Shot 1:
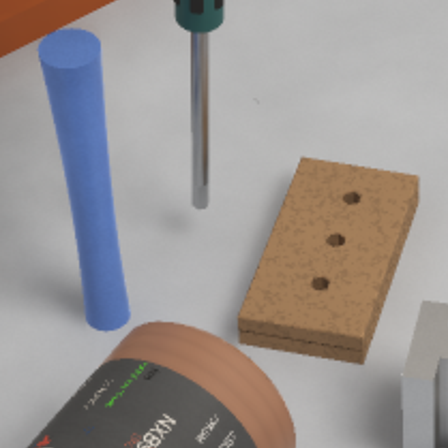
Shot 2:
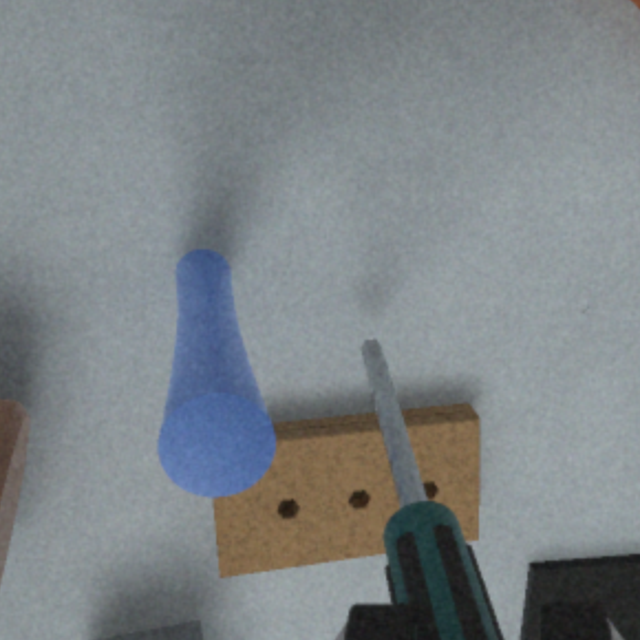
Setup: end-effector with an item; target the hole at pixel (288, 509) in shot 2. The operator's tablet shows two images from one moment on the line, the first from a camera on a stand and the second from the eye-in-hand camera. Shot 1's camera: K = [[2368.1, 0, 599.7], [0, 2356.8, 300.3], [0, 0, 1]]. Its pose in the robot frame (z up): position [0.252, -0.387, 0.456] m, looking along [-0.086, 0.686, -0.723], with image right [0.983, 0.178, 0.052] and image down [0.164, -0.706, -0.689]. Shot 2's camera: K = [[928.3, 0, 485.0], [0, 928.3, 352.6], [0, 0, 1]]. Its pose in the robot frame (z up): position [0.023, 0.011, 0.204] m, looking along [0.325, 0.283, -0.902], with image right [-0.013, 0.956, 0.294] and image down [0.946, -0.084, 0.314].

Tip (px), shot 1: [200, 204]
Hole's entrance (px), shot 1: [319, 282]
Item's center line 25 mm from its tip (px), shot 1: [200, 142]
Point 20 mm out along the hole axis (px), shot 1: [316, 228]
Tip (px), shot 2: [371, 347]
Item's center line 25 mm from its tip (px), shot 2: [384, 398]
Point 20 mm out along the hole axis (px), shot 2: [298, 553]
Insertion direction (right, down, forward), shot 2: [-0.29, -0.31, 0.90]
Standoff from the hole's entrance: 1 mm
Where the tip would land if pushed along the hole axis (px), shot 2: [370, 345]
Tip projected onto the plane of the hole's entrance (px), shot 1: [201, 207]
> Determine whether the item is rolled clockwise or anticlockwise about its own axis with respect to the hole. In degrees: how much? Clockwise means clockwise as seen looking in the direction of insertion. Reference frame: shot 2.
Unclear from this view: probably between 8 degrees clockwise and 21 degrees anticlockwise. I'd look again from closer, or from another side.
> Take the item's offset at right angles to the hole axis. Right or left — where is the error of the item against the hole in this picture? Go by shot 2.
Right
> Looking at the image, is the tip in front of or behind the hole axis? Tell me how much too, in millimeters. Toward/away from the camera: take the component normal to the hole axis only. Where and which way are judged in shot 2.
31 mm in front
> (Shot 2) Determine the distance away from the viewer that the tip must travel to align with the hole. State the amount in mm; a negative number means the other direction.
31
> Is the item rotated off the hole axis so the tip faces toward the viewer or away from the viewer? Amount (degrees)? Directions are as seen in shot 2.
4 degrees toward
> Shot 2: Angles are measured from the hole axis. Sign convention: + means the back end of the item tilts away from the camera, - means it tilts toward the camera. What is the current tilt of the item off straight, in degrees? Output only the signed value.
+4
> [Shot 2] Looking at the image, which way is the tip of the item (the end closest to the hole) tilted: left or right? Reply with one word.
right
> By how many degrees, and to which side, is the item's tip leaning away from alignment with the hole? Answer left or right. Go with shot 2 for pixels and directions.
6 degrees, right
